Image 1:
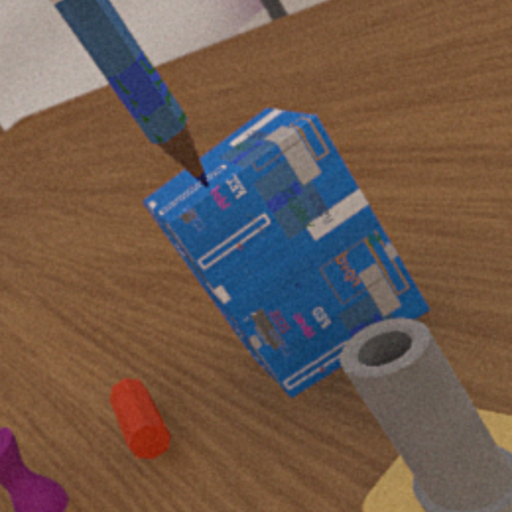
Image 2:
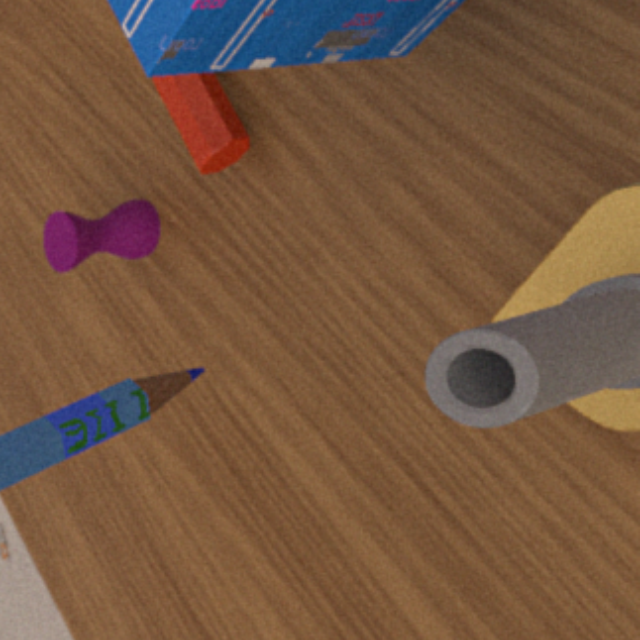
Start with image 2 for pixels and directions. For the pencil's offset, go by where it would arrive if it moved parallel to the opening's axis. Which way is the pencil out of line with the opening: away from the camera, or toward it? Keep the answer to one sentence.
It is out of line away from the camera.

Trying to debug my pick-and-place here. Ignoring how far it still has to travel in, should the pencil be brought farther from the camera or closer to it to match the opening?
Closer

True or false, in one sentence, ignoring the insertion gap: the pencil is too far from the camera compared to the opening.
True, it is too far from the camera.

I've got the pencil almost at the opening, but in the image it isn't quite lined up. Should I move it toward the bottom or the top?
bottom

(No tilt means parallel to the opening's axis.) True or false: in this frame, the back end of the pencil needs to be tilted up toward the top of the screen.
True

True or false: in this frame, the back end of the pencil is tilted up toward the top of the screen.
False

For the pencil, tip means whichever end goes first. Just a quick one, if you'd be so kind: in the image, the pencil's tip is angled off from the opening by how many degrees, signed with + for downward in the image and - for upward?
-8°
